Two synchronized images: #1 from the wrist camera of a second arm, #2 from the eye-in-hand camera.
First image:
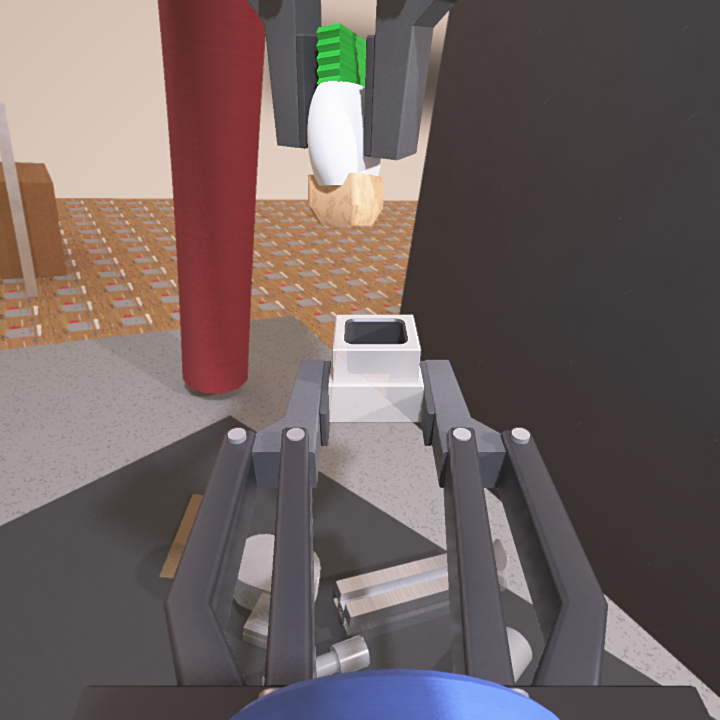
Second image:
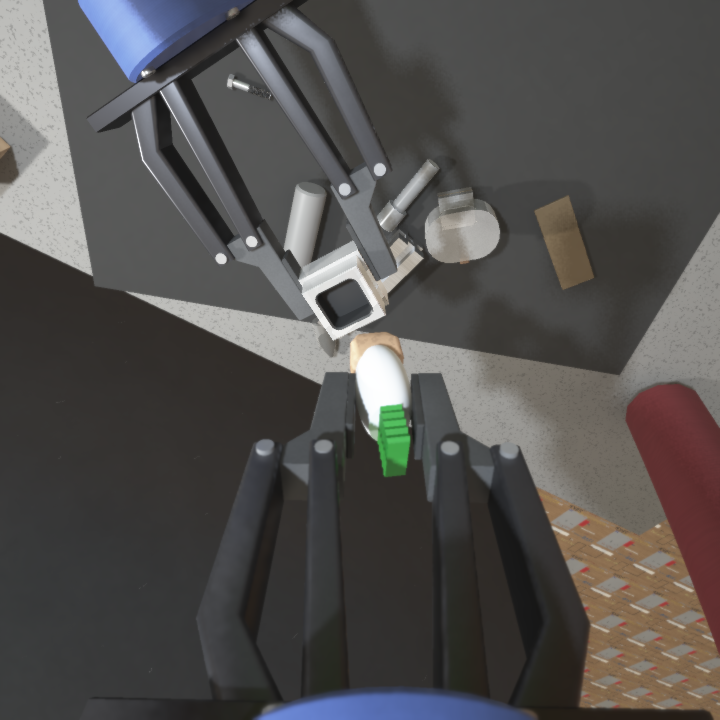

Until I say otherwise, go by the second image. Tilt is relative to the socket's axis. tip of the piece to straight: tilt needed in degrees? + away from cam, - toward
+13°
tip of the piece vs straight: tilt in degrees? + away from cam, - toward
-13°
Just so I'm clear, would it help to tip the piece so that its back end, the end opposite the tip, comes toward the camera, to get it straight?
Yes
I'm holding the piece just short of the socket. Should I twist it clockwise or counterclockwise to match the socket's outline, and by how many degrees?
Counterclockwise, 28 degrees.
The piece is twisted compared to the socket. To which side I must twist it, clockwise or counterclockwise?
Counterclockwise
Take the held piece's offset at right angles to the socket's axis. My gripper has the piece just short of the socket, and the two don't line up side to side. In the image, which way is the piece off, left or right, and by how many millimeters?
Right, 10 mm
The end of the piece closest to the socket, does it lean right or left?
It leans left.
